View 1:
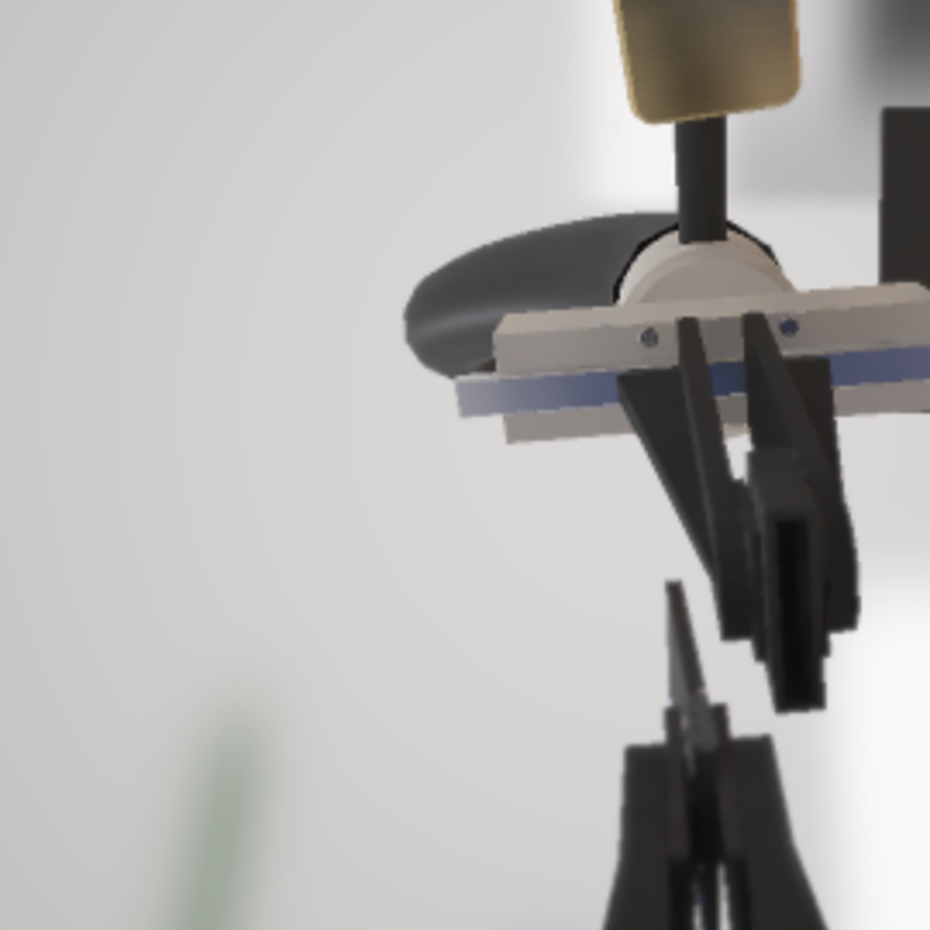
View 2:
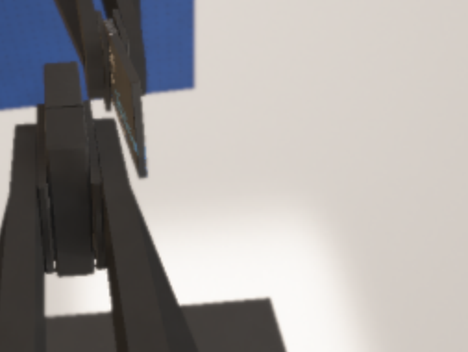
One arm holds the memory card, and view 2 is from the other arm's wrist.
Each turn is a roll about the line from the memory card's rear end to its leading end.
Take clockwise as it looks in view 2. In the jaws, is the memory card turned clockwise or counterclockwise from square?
counterclockwise
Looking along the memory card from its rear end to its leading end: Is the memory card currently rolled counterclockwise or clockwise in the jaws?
clockwise
